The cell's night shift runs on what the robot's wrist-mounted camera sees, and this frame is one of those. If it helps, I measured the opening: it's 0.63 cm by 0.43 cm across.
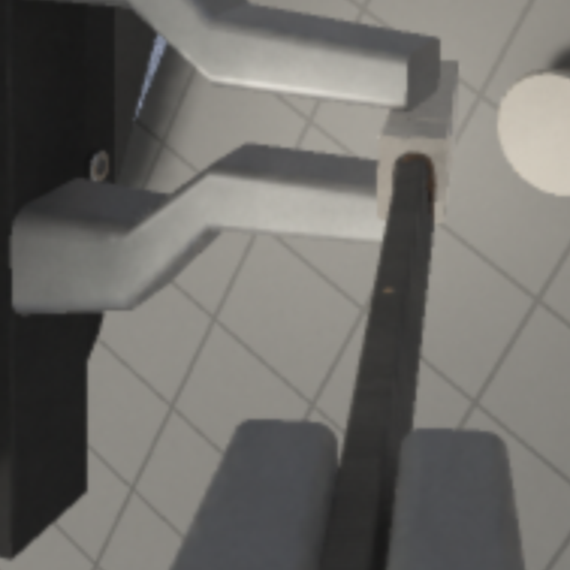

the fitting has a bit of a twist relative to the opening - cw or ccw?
ccw
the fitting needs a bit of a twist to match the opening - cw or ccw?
cw
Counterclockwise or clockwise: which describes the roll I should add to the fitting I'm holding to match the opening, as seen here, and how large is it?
Clockwise, 8°.
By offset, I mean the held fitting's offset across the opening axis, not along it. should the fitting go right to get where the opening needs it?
no
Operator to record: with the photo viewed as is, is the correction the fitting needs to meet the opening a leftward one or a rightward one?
Leftward
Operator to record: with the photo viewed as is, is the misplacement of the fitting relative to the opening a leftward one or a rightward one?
Rightward
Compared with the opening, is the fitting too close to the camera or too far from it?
Too close
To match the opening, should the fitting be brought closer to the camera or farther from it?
Farther
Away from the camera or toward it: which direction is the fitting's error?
Toward the camera.
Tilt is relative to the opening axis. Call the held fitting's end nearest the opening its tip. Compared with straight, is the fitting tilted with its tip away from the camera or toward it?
It's tilted with its tip toward the camera.
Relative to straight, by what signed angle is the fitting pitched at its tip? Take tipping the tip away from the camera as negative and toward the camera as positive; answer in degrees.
+2°
